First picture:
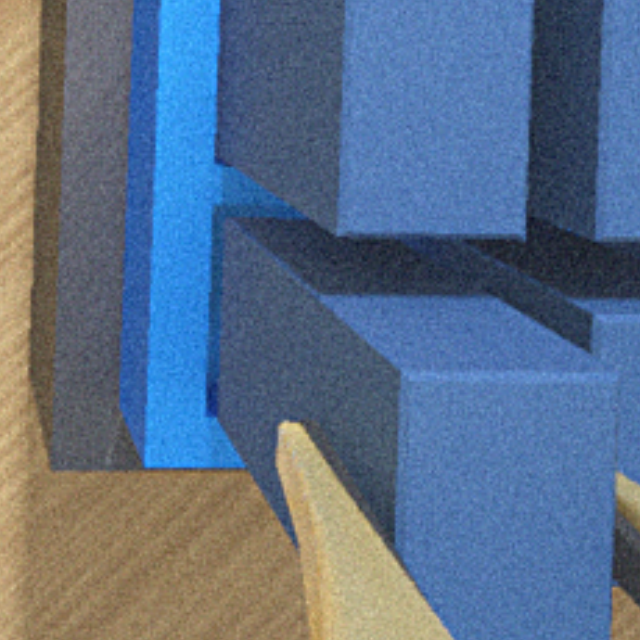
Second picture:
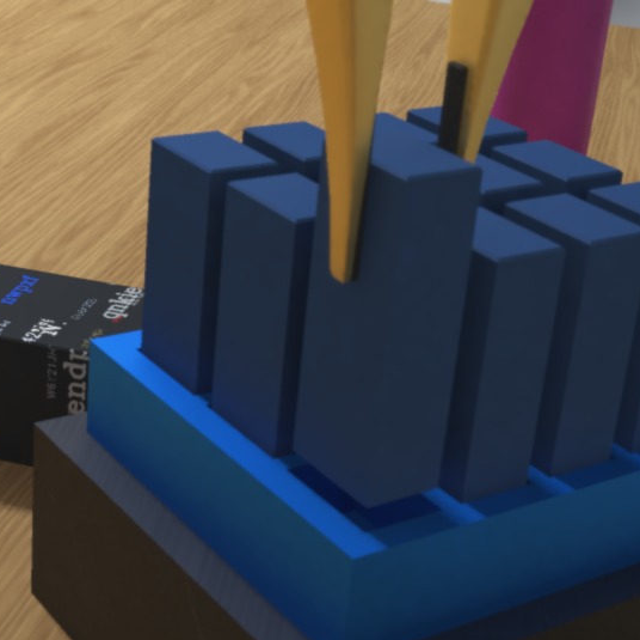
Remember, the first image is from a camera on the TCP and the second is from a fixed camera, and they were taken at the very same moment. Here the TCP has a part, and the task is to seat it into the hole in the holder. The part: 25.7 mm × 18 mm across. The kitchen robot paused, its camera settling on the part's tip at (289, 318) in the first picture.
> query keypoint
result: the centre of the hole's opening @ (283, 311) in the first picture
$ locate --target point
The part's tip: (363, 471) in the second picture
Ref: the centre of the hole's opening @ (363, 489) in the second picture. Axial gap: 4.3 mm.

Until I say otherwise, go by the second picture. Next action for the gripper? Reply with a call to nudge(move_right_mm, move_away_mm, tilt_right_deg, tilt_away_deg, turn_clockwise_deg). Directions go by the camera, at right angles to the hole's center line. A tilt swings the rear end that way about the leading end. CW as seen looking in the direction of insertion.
nudge(0.4, 0.0, 0, 0, 0)
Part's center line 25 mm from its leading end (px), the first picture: (347, 376)
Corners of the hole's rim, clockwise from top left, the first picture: (212, 204), (361, 207), (354, 417), (204, 417)
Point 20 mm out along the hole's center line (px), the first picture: (326, 353)
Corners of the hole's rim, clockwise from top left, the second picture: (286, 469), (361, 450), (442, 509), (364, 533)
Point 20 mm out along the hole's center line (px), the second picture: (373, 402)
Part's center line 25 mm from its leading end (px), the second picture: (377, 360)
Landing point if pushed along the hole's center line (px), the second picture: (361, 489)
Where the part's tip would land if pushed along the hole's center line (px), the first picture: (281, 310)
